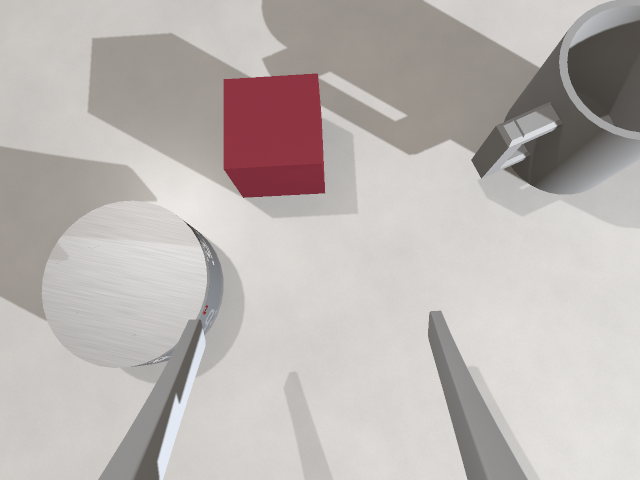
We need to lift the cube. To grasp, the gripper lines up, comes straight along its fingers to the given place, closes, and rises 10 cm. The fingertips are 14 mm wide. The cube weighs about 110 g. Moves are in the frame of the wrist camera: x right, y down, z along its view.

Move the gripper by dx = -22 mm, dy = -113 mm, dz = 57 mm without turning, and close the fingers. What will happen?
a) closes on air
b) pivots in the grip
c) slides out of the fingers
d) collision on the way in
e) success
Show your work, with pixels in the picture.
Open fingertips: [187, 92] and [359, 83]
Their height above the table: 47 mm
Way in: clear.
The fingers overlap it by 9 mm from their tips.
Width at the pads: 48 mm
Once gripped, the pads press on it head-on.
Weight: about 110 g
Center of mass: [277, 140]
The pads can hold that.
Answer: e

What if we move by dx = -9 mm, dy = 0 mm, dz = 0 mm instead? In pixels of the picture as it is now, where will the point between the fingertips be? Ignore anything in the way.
[291, 327]

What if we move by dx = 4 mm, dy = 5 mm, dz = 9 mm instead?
[325, 335]

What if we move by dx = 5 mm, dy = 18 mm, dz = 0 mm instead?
[328, 372]

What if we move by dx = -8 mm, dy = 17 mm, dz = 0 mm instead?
[295, 369]
